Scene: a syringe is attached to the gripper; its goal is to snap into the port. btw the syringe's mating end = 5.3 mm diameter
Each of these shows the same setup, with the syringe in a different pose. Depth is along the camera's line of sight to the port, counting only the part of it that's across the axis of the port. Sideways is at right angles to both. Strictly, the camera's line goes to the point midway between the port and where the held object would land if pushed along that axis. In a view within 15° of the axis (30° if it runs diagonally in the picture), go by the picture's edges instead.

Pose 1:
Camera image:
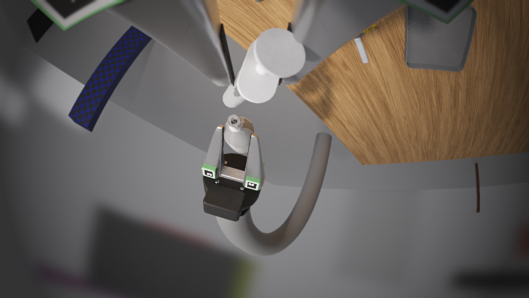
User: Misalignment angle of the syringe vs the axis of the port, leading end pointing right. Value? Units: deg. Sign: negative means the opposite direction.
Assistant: -11

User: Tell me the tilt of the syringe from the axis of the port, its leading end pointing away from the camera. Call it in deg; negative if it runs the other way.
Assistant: 19

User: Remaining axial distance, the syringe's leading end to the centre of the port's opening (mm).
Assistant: Hard to tell at this size: probably 29 to 48 mm. A closer look would help.

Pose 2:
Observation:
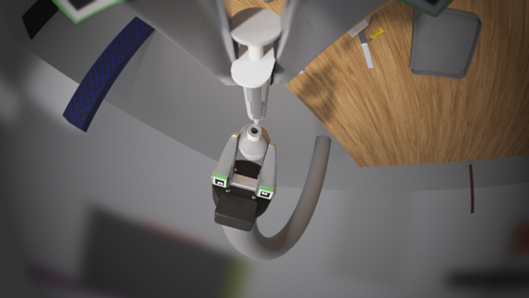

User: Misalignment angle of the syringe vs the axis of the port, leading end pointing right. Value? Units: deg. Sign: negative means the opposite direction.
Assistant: 2

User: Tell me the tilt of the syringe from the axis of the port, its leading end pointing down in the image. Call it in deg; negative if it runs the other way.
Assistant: 0

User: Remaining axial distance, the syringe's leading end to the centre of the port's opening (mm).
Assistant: Hard to tell from nearly end-on: probably 19 to 36 mm. A side view would settle it.
